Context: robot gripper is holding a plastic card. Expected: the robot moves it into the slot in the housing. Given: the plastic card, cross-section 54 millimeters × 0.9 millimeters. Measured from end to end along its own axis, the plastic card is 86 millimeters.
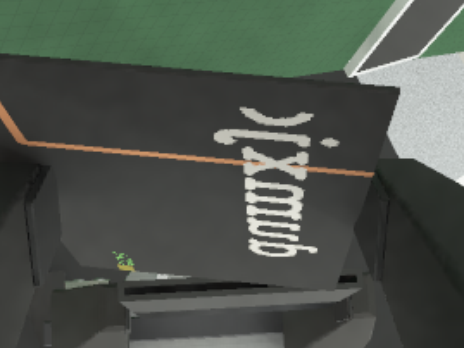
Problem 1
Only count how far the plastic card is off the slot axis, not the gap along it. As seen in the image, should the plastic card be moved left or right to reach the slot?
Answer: Right

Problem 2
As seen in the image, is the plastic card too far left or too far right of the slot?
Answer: Too far left

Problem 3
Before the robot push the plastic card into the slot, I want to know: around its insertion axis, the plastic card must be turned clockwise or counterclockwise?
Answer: Counterclockwise

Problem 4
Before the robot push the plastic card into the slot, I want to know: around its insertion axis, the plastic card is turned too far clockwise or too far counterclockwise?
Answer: Too far clockwise

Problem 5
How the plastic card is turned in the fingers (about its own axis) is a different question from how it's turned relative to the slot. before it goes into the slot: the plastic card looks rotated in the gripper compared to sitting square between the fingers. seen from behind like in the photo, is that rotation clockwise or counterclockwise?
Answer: clockwise

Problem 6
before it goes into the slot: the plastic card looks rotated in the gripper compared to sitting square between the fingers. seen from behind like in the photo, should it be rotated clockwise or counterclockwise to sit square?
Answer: counterclockwise

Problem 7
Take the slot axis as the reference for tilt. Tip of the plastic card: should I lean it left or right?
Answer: Left.

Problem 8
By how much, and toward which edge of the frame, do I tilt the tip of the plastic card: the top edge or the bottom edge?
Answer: 8° toward the top edge

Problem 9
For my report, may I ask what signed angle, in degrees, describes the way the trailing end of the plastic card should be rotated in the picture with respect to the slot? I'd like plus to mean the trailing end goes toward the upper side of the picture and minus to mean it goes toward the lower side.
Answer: -8°
